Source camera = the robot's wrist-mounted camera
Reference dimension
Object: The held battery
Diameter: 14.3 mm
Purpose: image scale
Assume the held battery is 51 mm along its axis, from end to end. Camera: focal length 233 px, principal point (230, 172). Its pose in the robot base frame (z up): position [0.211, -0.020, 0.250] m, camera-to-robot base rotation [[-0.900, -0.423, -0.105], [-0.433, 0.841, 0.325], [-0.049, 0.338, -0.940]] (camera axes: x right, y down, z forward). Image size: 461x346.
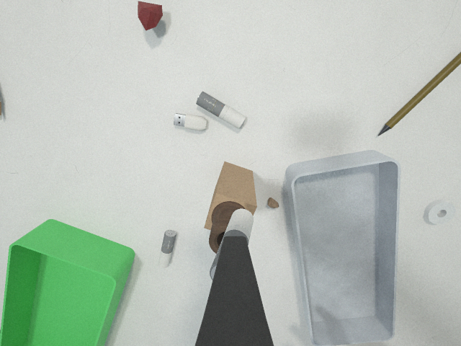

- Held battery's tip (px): (242, 218)
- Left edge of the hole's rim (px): (216, 241)
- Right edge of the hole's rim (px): (238, 243)
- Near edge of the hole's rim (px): (227, 232)
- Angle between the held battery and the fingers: 11°
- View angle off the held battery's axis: 32°
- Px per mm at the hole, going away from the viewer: 1.2
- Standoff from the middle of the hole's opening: 1.2 mm
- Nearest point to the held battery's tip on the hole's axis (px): (227, 243)
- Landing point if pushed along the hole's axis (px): (242, 217)

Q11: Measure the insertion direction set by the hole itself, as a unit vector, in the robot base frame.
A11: [0.00, 0.00, -1.00]

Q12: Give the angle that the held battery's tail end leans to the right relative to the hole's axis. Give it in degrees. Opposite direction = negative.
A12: -9

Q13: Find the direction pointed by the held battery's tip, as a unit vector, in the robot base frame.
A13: [-0.14, -0.07, -0.99]

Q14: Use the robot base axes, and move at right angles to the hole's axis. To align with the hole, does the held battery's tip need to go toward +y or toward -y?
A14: +y

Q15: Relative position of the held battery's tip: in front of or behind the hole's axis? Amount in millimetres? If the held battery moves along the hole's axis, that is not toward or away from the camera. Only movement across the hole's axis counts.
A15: In front, 19.8 mm

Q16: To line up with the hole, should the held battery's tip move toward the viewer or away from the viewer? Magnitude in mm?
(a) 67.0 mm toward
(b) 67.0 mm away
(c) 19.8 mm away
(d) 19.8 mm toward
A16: c
